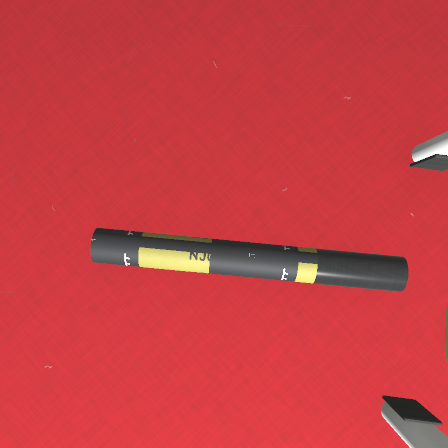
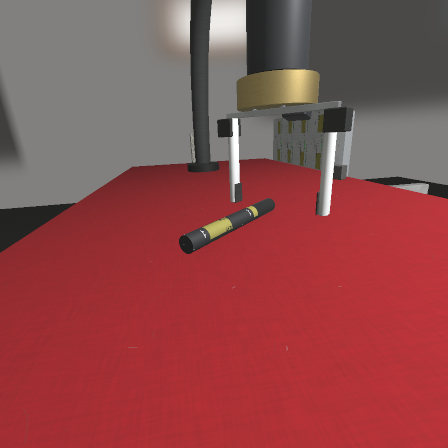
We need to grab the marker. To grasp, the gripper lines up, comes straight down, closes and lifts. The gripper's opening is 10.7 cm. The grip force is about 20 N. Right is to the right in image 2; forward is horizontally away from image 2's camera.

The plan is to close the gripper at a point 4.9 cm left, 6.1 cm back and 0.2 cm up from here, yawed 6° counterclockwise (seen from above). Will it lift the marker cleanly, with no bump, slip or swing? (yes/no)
yes
